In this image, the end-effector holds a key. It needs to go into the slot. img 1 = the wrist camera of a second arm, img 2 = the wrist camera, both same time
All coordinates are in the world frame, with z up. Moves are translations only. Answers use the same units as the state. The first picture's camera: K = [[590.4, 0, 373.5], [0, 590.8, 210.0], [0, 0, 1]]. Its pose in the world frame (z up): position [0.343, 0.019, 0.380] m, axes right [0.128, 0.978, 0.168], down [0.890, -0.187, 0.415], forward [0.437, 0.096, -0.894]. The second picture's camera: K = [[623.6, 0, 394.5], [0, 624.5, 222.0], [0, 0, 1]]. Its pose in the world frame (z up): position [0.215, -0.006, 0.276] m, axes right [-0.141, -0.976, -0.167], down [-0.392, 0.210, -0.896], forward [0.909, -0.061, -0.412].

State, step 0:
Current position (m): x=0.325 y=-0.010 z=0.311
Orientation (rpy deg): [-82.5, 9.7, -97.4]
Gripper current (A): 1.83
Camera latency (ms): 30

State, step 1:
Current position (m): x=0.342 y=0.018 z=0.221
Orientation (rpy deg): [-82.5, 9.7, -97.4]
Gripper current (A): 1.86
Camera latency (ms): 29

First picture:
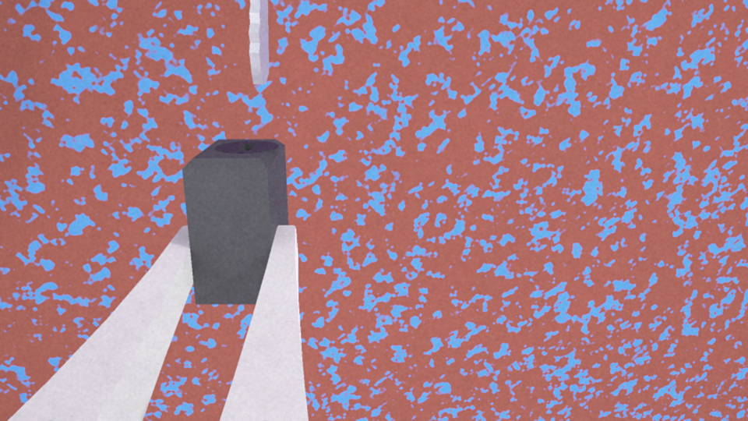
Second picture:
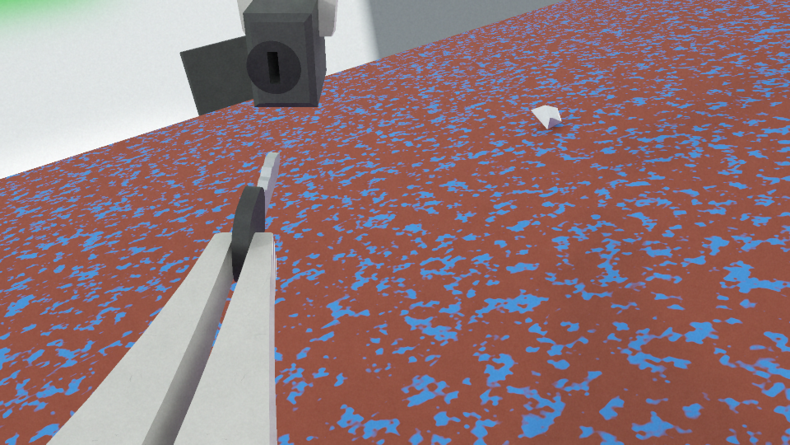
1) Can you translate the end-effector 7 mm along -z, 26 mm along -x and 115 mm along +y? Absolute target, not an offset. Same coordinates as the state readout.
x=0.316 y=0.133 z=0.214

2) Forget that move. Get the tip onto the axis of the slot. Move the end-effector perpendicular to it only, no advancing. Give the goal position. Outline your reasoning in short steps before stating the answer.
Now at x=0.342 y=0.018 z=0.221
Move by x=-0.003 y=-0.003 z=0.020
x: 0.342 - 0.003 = 0.339
y: 0.018 - 0.003 = 0.015
z: 0.221 + 0.020 = 0.241
Answer: x=0.339 y=0.015 z=0.241

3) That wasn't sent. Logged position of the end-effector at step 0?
x=0.325 y=-0.010 z=0.311
